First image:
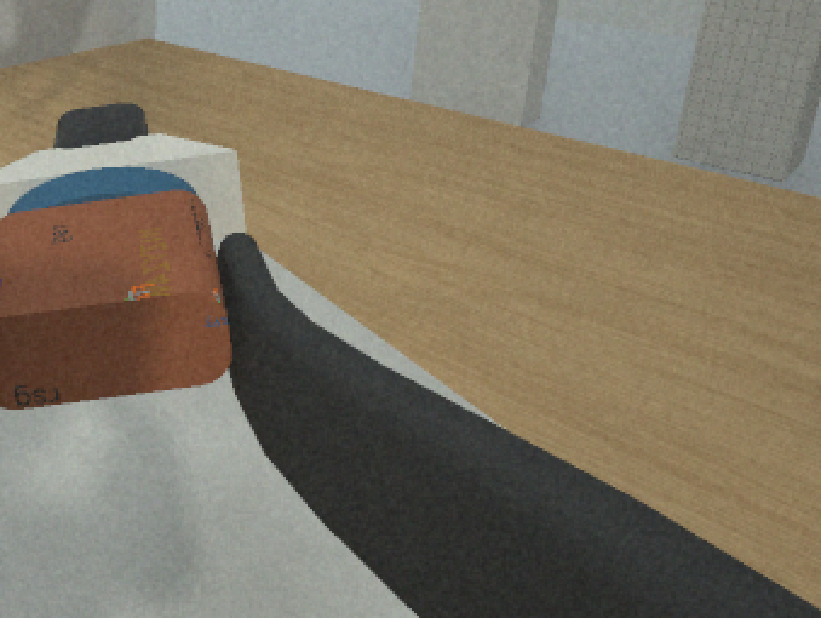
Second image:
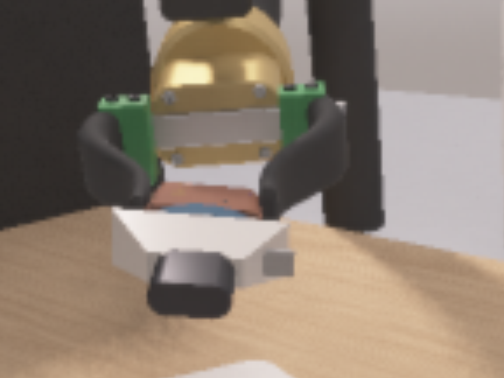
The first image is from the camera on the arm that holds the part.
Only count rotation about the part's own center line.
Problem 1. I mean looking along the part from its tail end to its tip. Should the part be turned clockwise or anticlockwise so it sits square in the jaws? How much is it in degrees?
clockwise, 9 degrees
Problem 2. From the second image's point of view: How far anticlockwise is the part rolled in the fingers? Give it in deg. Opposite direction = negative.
-9
